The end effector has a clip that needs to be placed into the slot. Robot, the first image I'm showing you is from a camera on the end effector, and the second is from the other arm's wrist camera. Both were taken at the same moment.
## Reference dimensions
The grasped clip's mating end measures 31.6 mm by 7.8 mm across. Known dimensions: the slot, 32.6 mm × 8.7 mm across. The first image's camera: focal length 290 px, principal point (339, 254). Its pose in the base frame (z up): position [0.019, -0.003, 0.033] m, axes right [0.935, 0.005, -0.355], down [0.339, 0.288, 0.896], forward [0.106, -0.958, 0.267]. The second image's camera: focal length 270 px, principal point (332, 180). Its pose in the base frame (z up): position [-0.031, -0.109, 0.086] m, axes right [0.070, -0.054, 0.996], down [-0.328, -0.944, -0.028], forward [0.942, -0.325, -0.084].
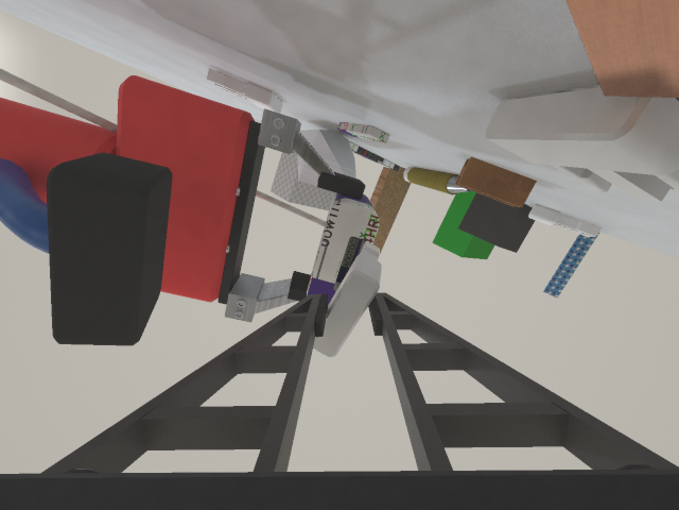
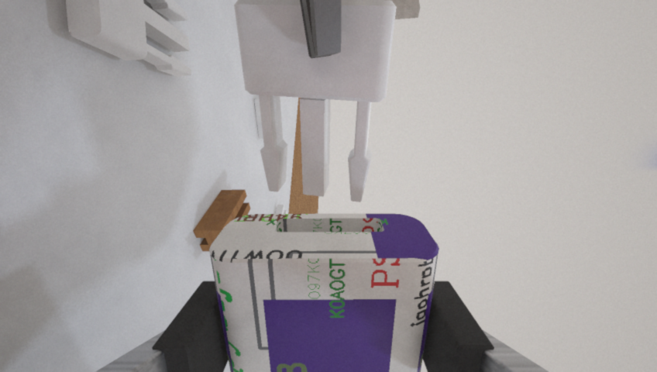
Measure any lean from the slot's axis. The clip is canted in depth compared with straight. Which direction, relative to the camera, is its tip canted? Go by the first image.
Away from the camera

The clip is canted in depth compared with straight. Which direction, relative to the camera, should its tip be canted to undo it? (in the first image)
Toward the camera

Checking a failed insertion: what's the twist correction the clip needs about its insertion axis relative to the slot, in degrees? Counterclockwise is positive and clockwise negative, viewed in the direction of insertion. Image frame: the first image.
11°

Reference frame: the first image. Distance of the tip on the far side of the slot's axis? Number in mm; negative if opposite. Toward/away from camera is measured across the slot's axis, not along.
-2.3

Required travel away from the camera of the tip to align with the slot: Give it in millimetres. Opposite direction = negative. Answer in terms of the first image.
+2.3

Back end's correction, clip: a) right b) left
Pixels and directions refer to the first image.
a

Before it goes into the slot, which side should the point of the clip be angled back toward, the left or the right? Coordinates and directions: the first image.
It should be angled back toward the left.

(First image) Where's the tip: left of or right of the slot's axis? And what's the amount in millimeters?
4.9 mm right

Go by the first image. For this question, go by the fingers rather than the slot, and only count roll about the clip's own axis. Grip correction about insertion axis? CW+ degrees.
-30°
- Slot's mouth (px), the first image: (349, 266)
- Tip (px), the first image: (358, 268)
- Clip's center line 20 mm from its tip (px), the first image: (353, 284)
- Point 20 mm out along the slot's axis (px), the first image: (349, 281)
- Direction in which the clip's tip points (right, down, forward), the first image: [0.18, -0.30, 0.94]
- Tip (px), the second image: (316, 189)
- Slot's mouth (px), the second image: (329, 224)
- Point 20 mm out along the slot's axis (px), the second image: (329, 162)
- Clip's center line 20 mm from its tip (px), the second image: (316, 127)
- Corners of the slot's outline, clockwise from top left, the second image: (279, 218), (379, 218), (384, 231), (273, 232)
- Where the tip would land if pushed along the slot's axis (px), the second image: (317, 219)
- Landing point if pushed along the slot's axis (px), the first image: (358, 261)
